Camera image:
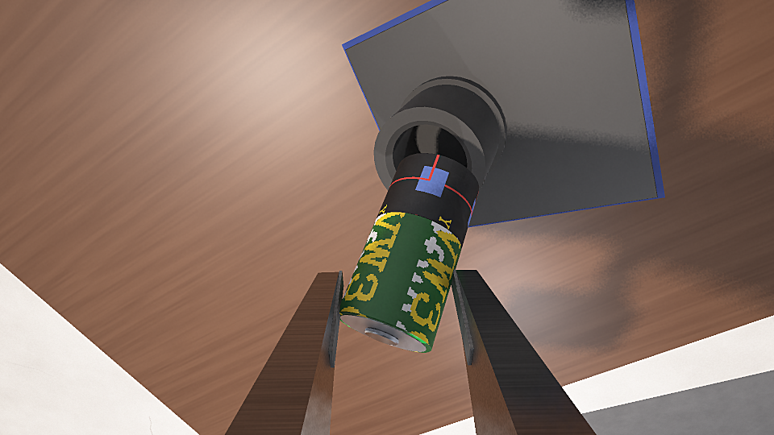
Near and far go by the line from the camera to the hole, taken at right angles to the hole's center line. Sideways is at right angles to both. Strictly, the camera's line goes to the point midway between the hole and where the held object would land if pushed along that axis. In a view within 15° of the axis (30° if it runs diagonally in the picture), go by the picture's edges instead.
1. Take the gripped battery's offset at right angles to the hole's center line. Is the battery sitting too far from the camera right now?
No

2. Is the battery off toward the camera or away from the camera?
toward the camera

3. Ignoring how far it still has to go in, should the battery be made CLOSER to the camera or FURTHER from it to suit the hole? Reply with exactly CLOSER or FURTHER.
FURTHER

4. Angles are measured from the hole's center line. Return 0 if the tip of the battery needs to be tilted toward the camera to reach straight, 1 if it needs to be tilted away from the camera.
1

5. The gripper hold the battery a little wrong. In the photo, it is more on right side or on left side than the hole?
Right side

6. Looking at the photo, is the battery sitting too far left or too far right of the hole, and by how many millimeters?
Too far right, 5.8 mm

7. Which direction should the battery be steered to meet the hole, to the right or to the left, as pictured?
It should be steered to the left.
